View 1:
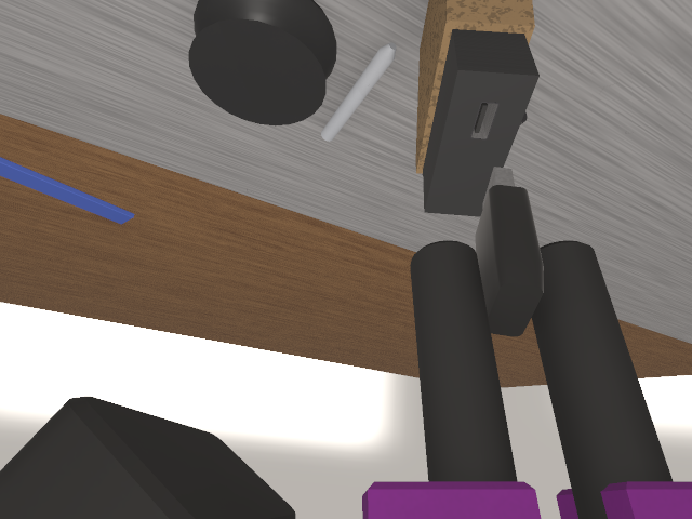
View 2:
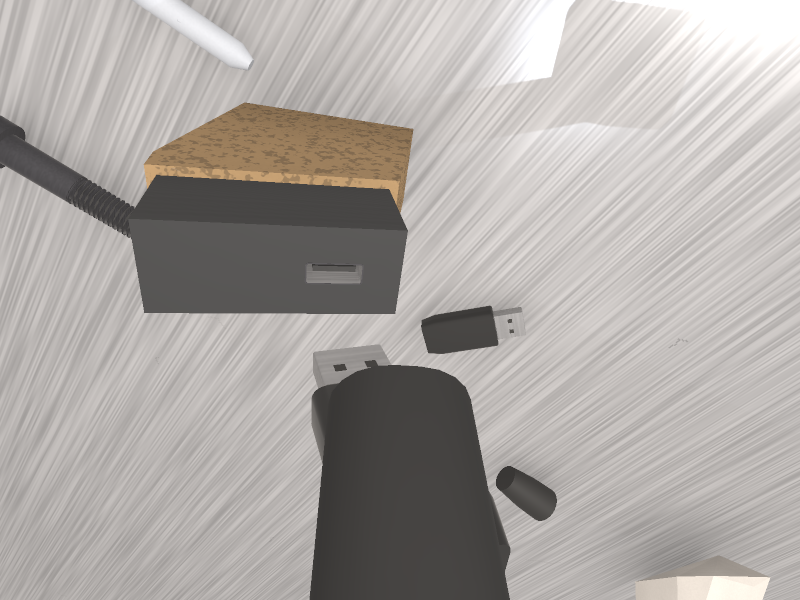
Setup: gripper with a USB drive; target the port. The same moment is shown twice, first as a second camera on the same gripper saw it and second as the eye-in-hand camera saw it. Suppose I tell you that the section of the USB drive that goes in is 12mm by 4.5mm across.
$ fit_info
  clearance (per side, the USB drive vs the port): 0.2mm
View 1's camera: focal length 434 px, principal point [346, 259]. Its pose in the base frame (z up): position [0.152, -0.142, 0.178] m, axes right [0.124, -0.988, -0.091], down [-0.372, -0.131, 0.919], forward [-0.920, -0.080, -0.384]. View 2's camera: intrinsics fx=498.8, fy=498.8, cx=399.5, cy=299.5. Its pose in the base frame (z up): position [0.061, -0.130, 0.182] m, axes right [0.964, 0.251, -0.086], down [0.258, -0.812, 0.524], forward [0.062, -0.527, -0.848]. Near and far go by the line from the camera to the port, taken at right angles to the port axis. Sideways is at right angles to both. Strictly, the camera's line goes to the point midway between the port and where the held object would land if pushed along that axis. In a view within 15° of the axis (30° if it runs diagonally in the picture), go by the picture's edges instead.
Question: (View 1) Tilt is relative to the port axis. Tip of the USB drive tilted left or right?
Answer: Right
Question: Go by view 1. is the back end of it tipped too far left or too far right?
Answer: left
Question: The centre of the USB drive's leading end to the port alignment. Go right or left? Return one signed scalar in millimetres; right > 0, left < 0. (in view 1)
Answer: 0
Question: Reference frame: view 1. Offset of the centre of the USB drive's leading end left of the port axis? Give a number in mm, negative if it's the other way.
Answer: 0
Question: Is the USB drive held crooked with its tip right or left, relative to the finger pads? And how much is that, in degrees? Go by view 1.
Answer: right, 10°
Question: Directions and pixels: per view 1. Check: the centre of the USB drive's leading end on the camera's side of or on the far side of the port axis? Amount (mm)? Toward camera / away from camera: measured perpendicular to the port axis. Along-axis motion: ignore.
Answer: 0 mm
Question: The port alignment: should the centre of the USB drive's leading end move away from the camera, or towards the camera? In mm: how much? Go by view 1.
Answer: 0 mm
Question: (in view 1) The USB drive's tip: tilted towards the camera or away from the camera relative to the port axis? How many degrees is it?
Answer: away, 10°
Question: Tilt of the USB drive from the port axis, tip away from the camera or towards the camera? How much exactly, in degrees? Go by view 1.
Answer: away, 10°
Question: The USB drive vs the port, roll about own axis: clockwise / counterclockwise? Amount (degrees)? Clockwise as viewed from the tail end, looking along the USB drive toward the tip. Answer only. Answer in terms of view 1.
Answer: counterclockwise, 1°
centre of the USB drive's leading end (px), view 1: [496, 187]
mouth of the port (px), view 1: [484, 121]
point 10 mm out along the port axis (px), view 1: [488, 141]
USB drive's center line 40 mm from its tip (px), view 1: [510, 301]
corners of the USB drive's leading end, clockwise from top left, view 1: [493, 166], [512, 168], [499, 207], [482, 204]
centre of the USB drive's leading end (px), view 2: [346, 357]
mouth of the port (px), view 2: [334, 274]
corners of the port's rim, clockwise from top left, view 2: [306, 263], [362, 265], [360, 283], [306, 282]
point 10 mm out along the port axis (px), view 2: [337, 298]
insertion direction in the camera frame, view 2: [-0.18, -0.55, 0.82]
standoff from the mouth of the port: 29 mm
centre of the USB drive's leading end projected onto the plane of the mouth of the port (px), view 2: [334, 274]
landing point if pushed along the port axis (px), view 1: [484, 121]
